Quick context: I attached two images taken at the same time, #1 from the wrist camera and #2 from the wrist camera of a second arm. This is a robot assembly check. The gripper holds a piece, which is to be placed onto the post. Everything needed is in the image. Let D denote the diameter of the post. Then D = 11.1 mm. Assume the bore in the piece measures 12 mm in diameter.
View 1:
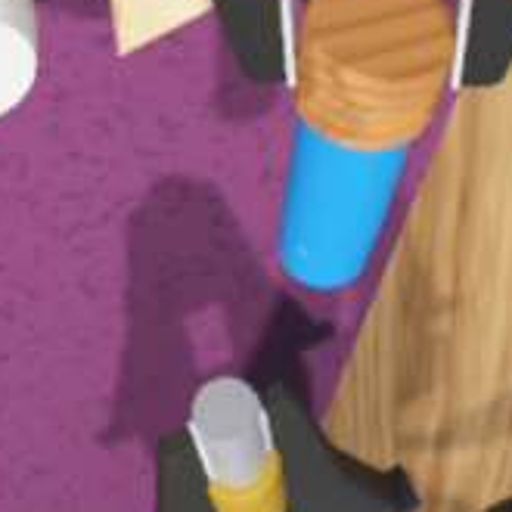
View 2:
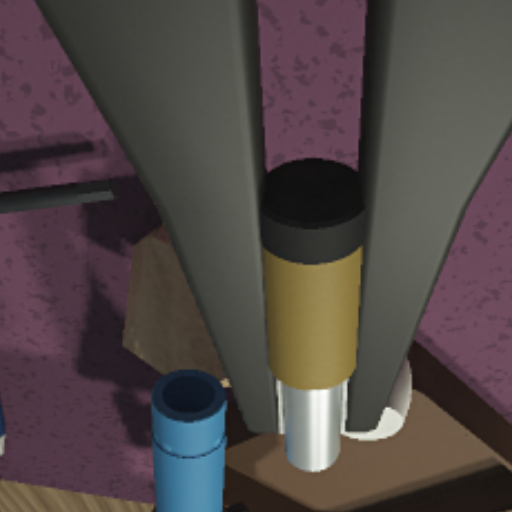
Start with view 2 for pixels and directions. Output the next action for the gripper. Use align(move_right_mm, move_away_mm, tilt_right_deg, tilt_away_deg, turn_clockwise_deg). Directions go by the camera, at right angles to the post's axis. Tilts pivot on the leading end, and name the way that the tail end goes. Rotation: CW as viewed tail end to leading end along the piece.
align(25.2, -22.3, 8, 4, 0)
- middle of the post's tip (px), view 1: (224, 408)
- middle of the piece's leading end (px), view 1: (323, 245)
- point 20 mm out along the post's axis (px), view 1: (211, 363)
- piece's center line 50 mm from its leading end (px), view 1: (364, 87)
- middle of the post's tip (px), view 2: (312, 449)
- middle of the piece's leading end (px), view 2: (188, 394)
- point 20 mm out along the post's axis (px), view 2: (312, 500)
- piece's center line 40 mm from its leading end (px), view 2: (189, 497)
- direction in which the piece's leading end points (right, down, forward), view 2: [0.10, -0.67, -0.74]
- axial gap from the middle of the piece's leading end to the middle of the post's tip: 4 mm
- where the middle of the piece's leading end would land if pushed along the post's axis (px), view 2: (186, 381)
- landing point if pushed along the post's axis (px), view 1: (323, 256)
